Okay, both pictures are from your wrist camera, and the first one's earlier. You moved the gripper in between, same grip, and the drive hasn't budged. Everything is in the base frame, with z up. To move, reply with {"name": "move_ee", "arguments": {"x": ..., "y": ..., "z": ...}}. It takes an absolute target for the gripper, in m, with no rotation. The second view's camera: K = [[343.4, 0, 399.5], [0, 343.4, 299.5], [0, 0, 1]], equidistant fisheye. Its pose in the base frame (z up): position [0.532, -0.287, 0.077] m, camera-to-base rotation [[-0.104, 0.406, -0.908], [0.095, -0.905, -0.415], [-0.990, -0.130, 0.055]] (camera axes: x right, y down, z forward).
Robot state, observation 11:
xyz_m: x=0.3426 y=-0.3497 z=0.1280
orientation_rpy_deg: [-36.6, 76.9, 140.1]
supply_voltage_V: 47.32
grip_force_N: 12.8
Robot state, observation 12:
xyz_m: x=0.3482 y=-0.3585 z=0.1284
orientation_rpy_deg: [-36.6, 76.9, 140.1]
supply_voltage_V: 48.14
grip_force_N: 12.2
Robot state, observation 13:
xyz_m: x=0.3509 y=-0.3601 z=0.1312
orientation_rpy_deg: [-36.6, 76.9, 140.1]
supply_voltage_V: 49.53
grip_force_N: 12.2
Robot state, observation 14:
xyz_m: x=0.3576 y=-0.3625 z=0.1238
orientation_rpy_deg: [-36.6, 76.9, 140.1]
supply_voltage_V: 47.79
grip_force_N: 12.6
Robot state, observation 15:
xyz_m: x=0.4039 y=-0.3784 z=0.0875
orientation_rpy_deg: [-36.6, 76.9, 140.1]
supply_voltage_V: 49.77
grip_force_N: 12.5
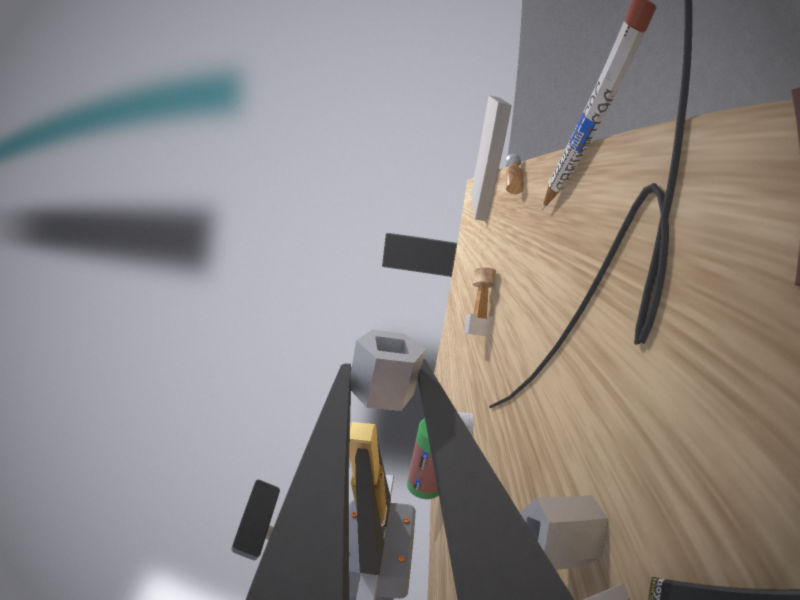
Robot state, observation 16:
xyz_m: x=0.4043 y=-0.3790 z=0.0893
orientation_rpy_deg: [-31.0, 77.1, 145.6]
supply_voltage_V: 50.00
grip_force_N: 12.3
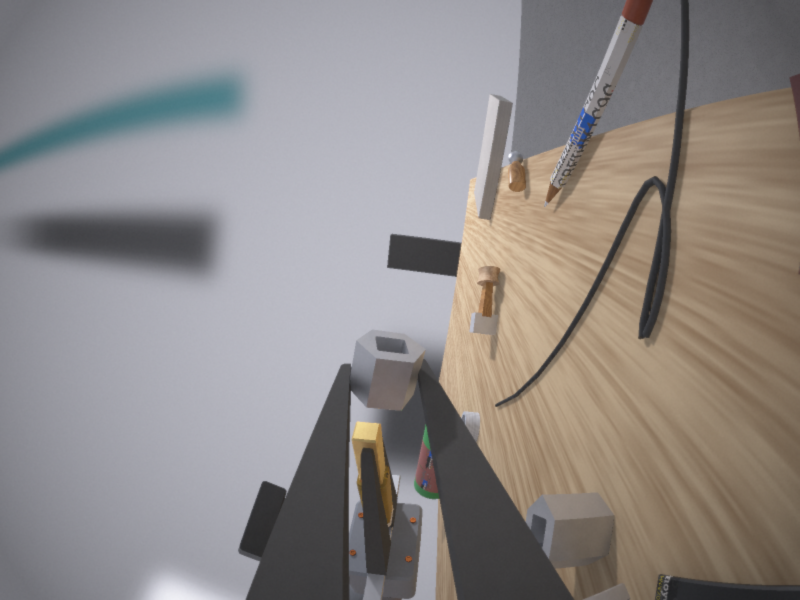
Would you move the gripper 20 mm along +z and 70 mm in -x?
{"name": "move_ee", "arguments": {"x": 0.3343, "y": -0.3790, "z": 0.1093}}
